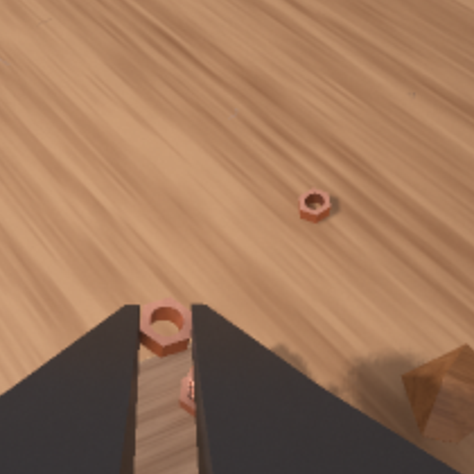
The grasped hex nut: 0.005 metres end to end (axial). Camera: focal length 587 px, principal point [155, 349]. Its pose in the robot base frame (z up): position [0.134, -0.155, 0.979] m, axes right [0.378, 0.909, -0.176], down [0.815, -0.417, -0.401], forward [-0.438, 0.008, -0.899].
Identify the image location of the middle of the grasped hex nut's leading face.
[164, 334]

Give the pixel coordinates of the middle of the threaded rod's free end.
[201, 374]

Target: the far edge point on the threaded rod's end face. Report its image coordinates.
[201, 362]

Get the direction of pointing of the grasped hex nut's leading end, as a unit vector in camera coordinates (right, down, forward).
[-0.09, 0.47, 0.88]

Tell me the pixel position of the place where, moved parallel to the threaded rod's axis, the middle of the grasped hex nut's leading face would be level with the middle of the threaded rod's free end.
[166, 379]

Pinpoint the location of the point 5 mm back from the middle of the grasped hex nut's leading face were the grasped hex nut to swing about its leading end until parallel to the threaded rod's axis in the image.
[163, 321]

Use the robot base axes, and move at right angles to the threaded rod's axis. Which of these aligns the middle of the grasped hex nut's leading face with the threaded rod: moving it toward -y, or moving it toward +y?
+y

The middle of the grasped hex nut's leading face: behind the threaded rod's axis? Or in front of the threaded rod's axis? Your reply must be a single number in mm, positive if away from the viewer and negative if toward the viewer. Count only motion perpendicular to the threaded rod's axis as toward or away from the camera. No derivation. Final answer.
-1

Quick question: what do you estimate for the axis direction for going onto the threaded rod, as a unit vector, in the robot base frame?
[0.00, -0.15, -0.99]

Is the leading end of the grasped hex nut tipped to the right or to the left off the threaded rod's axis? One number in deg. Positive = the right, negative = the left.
-7.2

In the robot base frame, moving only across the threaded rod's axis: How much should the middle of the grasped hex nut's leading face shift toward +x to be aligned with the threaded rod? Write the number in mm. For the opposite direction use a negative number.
2

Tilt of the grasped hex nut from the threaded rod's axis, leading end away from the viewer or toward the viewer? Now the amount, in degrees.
toward, 0.9 degrees

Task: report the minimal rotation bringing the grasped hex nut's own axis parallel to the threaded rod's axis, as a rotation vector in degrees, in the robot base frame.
[7, -2, 0]

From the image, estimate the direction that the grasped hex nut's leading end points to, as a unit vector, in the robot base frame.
[-0.04, -0.27, -0.96]
